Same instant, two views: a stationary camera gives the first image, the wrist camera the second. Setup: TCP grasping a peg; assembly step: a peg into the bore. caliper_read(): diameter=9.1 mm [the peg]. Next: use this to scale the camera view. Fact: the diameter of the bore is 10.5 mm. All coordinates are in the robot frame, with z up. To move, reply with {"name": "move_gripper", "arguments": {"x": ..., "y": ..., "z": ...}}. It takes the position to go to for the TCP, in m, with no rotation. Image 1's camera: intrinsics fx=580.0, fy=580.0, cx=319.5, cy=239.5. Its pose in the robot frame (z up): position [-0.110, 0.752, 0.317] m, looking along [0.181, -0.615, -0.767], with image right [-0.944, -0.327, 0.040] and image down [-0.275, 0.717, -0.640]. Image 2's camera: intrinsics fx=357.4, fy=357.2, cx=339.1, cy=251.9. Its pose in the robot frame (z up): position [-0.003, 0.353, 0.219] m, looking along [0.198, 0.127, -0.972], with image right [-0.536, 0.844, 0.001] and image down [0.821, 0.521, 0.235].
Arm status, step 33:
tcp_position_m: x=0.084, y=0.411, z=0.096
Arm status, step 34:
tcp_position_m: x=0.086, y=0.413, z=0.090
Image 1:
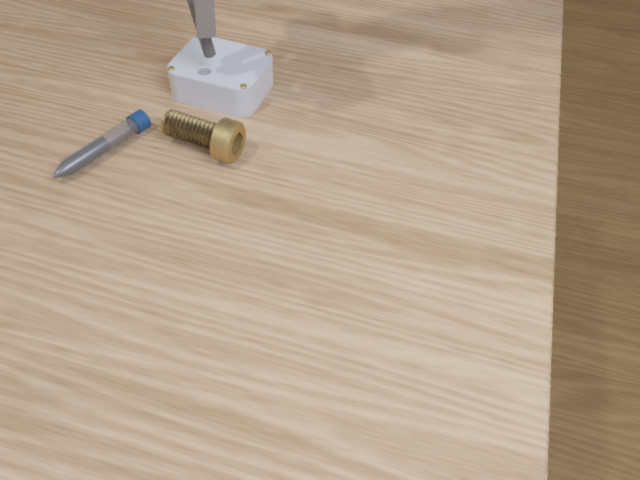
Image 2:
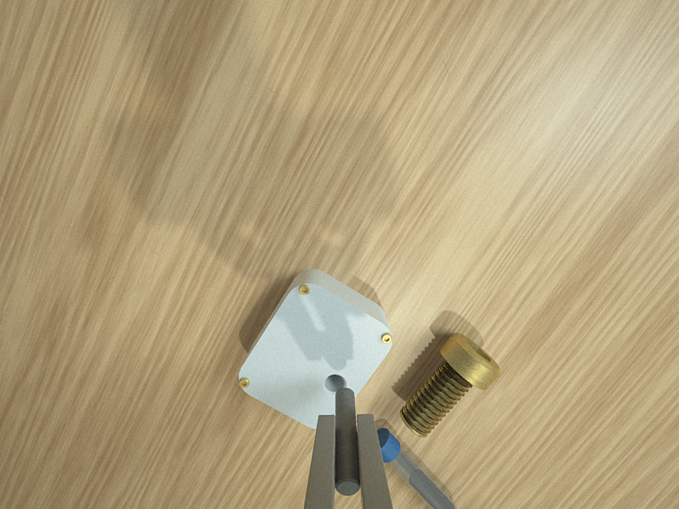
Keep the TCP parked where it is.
{"name": "move_gripper", "arguments": {"x": 0.086, "y": 0.413, "z": 0.090}}
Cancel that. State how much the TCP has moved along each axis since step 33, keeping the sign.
x=0.002, y=0.002, z=-0.006
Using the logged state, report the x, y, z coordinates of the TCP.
x=0.086, y=0.413, z=0.090
